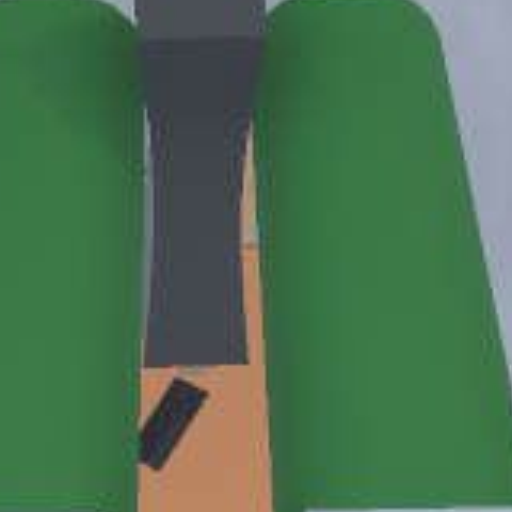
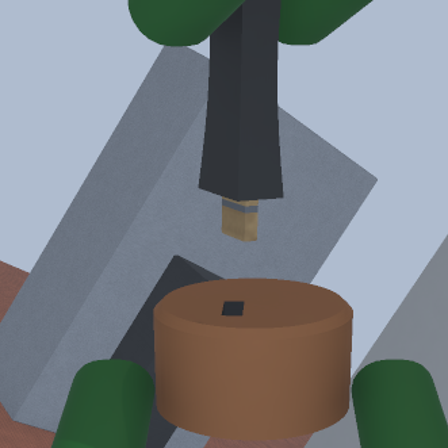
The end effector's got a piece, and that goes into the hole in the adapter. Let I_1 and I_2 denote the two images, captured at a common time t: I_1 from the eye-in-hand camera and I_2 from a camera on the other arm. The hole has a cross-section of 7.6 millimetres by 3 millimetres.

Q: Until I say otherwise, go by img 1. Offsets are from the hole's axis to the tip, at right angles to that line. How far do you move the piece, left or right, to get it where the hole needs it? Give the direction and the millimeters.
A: 2 mm left

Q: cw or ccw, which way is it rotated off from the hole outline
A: ccw

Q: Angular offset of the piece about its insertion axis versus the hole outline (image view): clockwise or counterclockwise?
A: counterclockwise

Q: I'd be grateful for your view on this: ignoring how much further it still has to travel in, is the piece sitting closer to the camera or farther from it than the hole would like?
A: farther
